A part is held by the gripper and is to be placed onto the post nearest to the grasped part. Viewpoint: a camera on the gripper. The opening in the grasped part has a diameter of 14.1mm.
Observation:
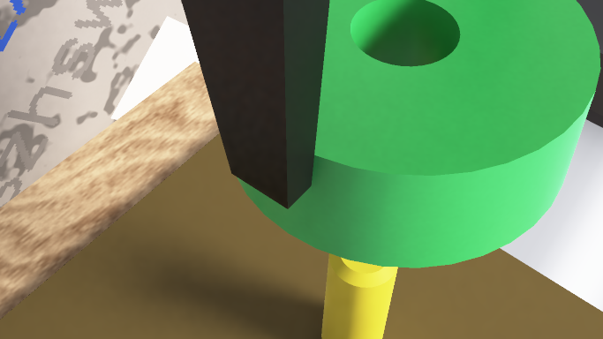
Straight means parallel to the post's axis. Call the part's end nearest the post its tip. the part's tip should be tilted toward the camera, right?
no
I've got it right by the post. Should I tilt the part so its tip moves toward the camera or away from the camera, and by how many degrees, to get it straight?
Tip away from the camera, 2°
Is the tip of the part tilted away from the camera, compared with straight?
No
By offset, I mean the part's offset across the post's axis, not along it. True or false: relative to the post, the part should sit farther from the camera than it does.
True
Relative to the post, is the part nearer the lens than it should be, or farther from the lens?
Nearer
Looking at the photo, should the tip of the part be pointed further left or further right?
It should be pointed further left.
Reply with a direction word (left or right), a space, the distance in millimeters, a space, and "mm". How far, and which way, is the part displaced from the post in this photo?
right 2 mm
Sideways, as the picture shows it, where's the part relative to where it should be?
Too far right
